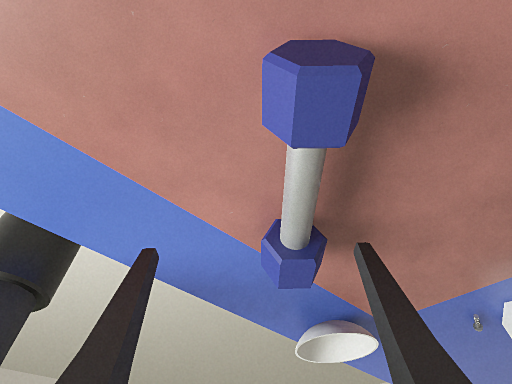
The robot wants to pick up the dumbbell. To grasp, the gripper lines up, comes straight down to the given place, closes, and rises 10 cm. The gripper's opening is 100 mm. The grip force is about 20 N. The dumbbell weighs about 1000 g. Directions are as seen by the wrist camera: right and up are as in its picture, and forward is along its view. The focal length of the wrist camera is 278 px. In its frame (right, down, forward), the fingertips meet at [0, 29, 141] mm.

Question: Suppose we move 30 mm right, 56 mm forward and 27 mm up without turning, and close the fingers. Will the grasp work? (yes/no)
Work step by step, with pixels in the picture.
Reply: Open fingertips: [228, 196] and [369, 192]
Their height above the table: 23 mm
Way in: clear.
The fingers overlap it by 13 mm from their tips.
Width at the pads: 23 mm
Once gripped, the pads press on it head-on.
Weight: about 1000 g
Center of mass: [300, 192], 3 mm horizontally from the middle of where it's gripped
The pads can hold that.
Answer: yes

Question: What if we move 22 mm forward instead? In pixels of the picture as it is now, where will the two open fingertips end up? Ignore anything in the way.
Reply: [170, 243] and [341, 239]

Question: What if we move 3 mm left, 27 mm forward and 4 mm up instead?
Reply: [168, 236] and [334, 231]

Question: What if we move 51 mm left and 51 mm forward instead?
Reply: [109, 236] and [254, 232]

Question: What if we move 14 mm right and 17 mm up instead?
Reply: [185, 219] and [383, 214]

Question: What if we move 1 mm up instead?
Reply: [157, 251] and [354, 245]

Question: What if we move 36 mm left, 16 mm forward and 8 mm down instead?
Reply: [102, 259] and [280, 255]

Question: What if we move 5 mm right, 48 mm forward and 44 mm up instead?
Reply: [190, 172] and [337, 168]
